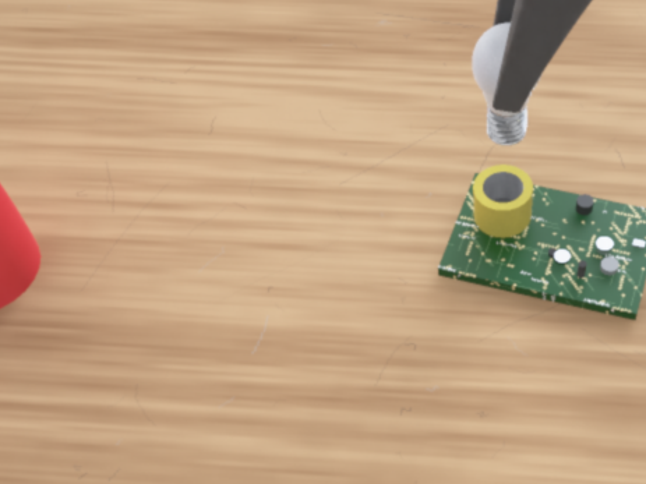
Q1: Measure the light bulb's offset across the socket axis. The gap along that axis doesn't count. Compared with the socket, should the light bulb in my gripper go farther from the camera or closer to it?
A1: It should go closer to the camera.
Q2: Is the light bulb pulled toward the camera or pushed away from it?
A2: pushed
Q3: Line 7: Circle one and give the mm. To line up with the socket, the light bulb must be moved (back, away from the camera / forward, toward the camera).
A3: Forward, toward the camera, 7.4 mm
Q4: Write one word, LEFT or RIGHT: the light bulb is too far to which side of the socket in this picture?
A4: RIGHT
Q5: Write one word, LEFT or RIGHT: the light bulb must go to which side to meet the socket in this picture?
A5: LEFT
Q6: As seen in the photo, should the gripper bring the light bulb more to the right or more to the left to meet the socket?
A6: It should bring it more to the left.
